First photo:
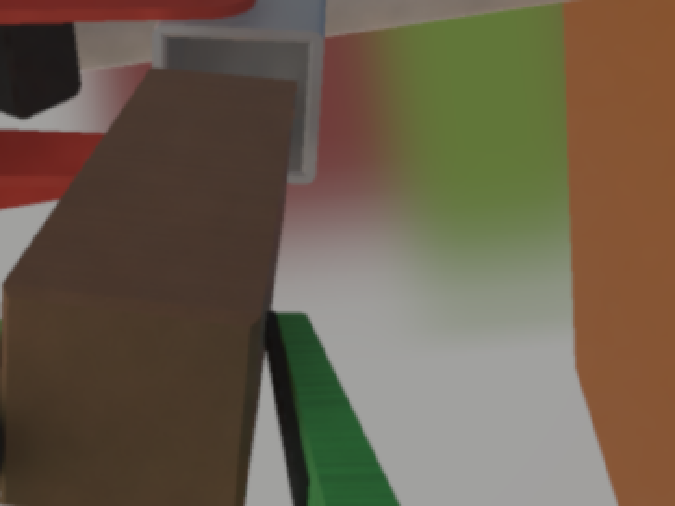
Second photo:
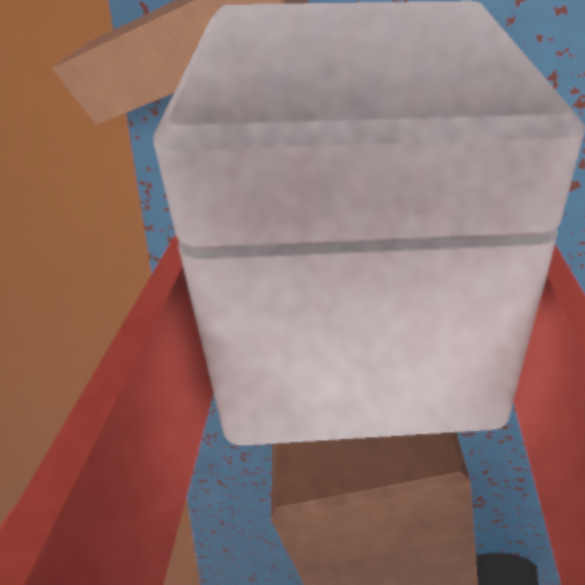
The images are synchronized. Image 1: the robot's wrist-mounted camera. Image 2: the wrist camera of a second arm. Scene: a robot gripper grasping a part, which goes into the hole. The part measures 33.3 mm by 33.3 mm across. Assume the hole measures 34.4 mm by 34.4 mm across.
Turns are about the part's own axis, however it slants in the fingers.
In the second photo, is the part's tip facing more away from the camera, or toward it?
toward
